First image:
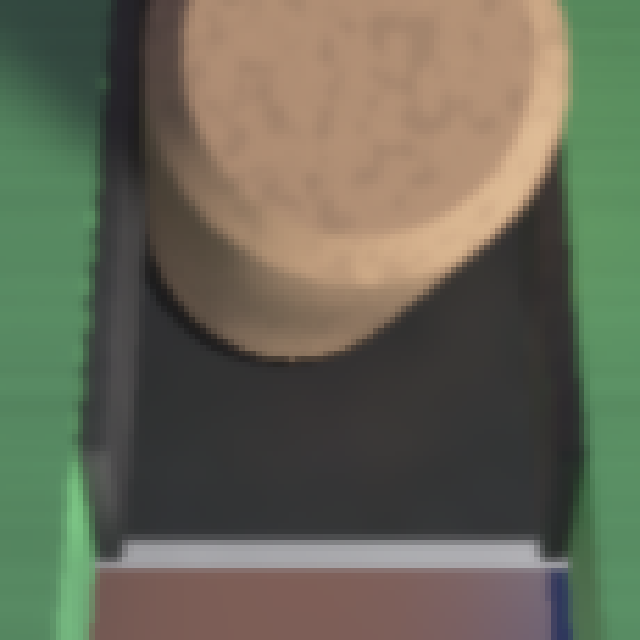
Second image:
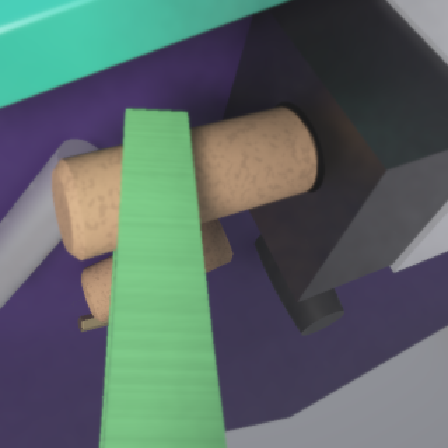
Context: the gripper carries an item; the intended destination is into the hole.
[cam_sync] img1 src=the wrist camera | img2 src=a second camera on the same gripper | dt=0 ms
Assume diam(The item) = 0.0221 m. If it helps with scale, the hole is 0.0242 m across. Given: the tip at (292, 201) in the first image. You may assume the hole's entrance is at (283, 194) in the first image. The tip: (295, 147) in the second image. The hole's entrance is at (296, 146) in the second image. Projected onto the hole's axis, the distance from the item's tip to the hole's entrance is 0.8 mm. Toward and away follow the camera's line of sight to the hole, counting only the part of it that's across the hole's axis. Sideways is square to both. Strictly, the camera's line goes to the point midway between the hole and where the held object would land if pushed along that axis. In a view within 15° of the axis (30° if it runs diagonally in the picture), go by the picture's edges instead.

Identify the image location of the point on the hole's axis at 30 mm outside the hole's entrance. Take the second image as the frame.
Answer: (192, 177)

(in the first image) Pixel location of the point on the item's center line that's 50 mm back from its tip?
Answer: (341, 91)

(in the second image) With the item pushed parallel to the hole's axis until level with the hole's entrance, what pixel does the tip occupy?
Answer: (297, 146)

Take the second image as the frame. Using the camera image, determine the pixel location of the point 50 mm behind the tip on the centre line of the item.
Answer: (115, 196)

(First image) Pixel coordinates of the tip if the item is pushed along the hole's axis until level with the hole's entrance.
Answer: (292, 202)
